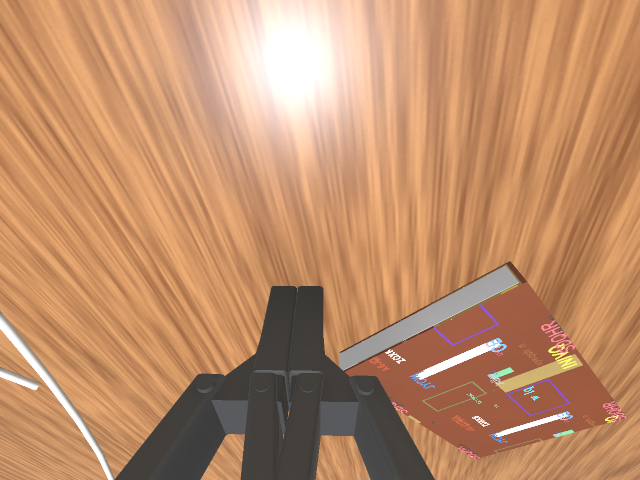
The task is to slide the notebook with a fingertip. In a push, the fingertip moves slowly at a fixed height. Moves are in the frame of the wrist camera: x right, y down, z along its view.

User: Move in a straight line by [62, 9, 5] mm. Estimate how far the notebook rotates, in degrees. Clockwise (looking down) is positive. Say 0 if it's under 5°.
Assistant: 12
